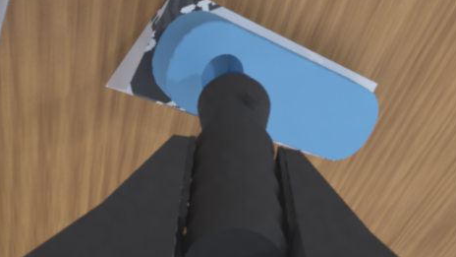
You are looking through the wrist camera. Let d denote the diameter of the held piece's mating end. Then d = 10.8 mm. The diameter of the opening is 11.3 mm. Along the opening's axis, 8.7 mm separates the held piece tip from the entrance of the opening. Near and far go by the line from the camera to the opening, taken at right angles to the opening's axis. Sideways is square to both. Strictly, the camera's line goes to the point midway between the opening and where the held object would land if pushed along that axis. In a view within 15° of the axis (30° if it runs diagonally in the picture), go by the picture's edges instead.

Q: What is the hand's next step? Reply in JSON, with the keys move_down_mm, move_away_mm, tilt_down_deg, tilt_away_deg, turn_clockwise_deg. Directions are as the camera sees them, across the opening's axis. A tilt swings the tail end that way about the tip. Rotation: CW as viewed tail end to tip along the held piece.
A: {"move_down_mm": -1.2, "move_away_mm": 1.0, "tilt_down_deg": -19, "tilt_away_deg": 20, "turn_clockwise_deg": 0}
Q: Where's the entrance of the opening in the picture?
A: (222, 76)
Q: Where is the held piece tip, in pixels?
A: (233, 92)
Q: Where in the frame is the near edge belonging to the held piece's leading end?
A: (218, 76)
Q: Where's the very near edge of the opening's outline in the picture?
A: (207, 64)
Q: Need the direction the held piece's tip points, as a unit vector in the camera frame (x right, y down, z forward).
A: [0.00, -0.46, 0.89]
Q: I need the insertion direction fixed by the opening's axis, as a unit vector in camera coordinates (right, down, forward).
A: [-0.47, -0.40, 0.79]
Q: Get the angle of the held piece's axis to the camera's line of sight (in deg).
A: 25°
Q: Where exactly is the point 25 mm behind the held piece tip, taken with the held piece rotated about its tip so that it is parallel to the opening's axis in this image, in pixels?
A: (295, 141)
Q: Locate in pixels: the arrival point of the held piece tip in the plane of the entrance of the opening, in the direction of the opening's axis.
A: (216, 78)
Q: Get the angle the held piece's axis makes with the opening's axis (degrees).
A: 28°
